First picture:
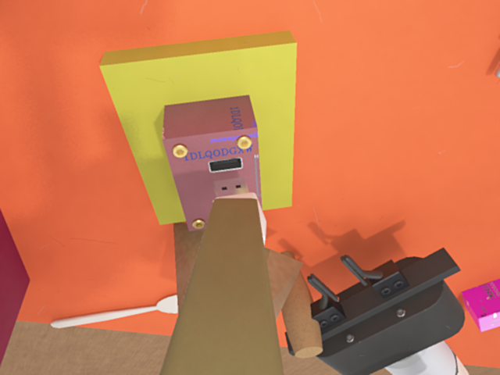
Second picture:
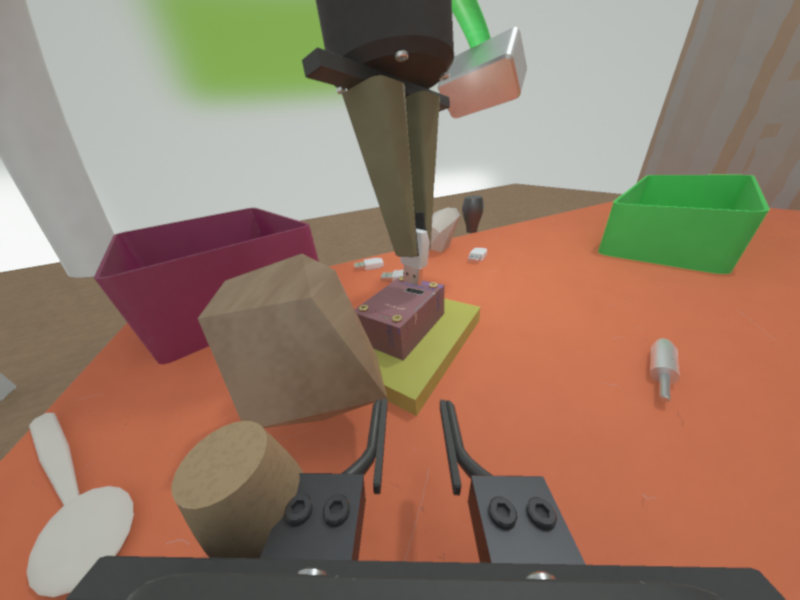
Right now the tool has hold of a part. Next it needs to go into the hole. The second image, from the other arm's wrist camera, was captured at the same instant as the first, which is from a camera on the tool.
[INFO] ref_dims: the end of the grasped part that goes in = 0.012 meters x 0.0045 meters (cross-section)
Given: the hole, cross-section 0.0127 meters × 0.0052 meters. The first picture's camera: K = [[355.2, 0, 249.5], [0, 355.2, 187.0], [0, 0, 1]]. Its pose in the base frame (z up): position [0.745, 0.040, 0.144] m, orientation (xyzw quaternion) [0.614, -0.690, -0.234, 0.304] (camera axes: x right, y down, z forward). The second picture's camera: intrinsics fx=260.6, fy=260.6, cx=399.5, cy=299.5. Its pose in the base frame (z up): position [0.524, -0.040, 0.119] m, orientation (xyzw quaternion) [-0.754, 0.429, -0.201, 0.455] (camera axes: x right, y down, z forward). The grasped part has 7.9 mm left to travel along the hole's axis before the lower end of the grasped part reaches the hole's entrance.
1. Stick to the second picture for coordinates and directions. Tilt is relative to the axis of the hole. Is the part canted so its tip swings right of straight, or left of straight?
Left

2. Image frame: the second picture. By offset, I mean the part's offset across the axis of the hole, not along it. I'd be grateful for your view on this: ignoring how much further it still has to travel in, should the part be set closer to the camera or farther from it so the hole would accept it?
farther

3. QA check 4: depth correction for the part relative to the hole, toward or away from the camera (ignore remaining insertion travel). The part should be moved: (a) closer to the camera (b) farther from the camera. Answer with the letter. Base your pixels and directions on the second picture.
b
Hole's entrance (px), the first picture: [225, 164]
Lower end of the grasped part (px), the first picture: [228, 183]
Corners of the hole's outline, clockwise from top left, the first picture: [209, 162], [240, 157], [241, 167], [210, 171]
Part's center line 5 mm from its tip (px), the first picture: [231, 191]
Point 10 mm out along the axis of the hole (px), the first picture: [227, 181]
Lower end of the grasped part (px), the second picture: [412, 282]
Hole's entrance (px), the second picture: [414, 291]
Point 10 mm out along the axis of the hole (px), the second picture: [413, 277]
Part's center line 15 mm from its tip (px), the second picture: [413, 259]
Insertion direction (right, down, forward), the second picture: [0.09, 0.86, 0.50]
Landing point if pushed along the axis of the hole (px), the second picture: [412, 293]
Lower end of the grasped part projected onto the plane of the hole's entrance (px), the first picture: [227, 169]
